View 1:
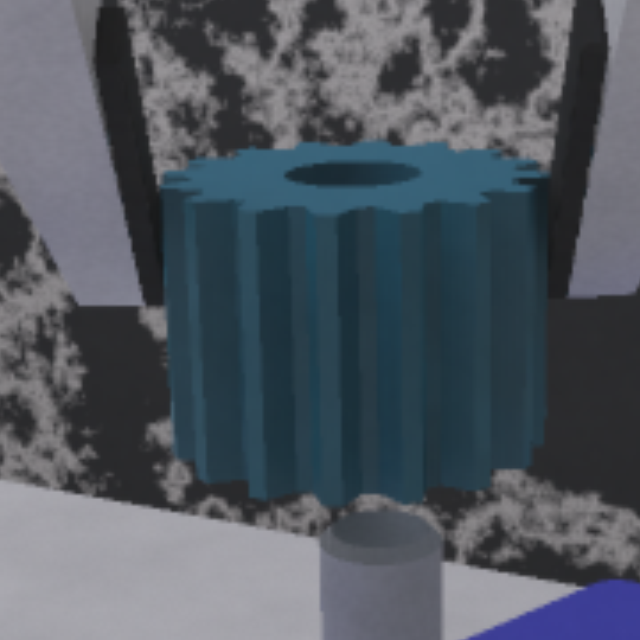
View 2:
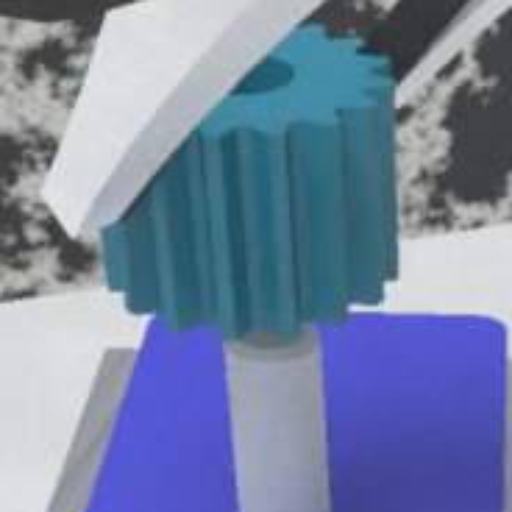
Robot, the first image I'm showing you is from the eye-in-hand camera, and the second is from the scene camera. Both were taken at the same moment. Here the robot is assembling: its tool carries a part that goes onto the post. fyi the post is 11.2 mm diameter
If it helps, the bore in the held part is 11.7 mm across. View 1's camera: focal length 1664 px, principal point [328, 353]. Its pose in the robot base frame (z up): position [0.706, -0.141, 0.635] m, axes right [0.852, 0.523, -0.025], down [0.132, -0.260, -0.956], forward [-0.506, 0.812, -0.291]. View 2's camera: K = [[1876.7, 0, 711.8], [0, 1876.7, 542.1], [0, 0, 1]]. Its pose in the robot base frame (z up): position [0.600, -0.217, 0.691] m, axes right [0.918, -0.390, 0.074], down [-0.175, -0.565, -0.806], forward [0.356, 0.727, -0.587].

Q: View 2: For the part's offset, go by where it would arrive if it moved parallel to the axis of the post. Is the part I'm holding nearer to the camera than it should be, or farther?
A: It's nearer than it should be.

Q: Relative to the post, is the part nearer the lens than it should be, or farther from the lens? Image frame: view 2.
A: Nearer

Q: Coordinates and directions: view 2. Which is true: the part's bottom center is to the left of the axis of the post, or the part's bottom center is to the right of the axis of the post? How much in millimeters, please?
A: left, 1.4 mm
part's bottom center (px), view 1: [357, 436]
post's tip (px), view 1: [380, 528]
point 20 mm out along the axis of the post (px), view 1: [376, 315]
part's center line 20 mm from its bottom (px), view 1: [353, 216]
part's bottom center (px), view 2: [254, 269]
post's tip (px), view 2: [271, 330]
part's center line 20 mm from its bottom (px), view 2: [242, 106]
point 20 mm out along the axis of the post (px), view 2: [260, 175]
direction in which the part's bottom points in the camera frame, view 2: [-0.08, 0.81, 0.59]
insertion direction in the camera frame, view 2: [-0.07, 0.81, 0.59]
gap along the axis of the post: 8.8 mm
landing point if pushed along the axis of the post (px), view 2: [259, 335]
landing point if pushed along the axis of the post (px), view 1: [359, 528]
